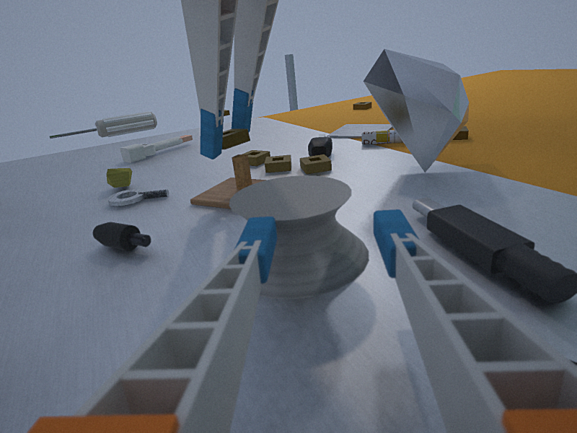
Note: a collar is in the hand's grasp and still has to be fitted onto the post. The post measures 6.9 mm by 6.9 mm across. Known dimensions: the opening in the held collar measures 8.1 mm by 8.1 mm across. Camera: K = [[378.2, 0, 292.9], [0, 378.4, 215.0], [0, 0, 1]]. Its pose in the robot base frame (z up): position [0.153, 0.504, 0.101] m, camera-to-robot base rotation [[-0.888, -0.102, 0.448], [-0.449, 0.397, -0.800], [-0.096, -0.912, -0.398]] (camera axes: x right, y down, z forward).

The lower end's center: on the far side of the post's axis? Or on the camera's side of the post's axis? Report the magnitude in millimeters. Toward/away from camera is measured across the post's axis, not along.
Hard to tell from this view: somewhere between 2.0 mm to the far side and 13.0 mm to the far side. A closer look or another angle would help.
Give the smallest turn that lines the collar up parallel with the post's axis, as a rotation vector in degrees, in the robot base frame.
[2, -6, 0]
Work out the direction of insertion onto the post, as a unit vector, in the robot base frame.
[0.00, 0.00, -1.00]
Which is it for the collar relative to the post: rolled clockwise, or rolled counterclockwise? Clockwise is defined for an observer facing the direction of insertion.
Clockwise
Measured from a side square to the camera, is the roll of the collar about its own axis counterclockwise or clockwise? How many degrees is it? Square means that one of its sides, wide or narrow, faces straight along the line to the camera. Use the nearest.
28° counterclockwise
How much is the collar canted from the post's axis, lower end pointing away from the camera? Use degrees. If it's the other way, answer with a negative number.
-2
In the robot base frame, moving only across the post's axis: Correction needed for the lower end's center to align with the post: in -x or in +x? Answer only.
-x
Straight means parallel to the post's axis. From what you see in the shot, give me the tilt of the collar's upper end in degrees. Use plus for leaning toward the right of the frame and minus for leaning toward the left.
-6°
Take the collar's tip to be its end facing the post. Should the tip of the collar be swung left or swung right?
It should be swung left.
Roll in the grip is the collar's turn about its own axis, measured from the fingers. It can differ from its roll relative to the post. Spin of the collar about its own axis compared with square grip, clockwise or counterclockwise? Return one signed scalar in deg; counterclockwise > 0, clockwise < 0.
-22
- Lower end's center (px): (229, 144)
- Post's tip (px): (239, 155)
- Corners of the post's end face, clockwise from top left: (231, 157), (238, 154), (247, 154), (241, 157)
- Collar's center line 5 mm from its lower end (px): (227, 136)
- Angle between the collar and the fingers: 29°
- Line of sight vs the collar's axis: 80°
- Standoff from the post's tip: 6.7 mm
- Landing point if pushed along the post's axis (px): (231, 155)
